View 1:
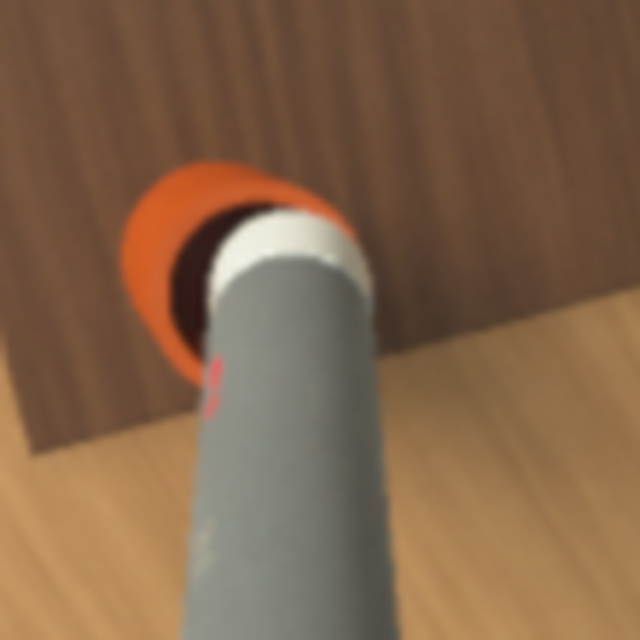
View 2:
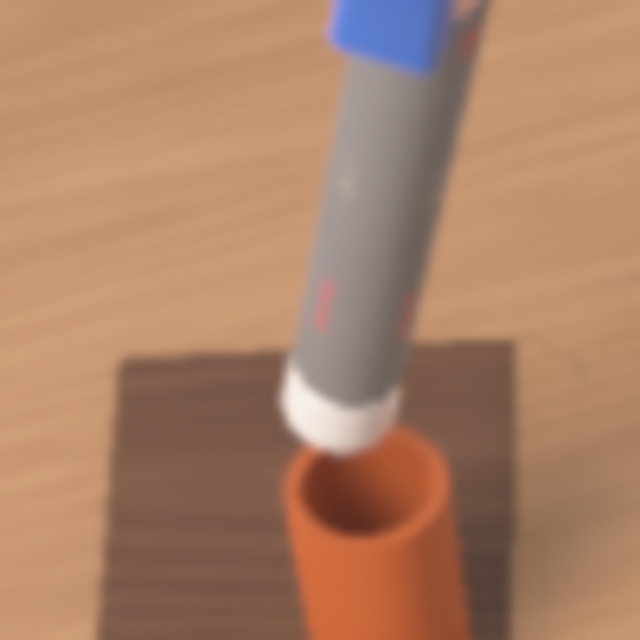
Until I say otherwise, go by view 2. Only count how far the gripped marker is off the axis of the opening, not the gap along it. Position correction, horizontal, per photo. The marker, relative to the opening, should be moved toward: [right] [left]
Right
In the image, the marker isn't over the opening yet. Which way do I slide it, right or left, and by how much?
Right, 2.0 mm
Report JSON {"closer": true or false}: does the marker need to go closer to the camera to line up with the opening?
{"closer": true}
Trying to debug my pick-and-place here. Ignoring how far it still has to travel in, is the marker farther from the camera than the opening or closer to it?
Farther
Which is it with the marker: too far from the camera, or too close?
Too far from the camera, 2.2 mm.
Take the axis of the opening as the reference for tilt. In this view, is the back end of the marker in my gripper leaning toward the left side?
No
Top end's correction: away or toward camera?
away
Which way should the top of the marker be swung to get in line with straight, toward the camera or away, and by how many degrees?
Away from the camera, 13°
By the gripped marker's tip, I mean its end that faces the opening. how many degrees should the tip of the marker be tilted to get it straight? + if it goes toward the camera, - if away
+13°
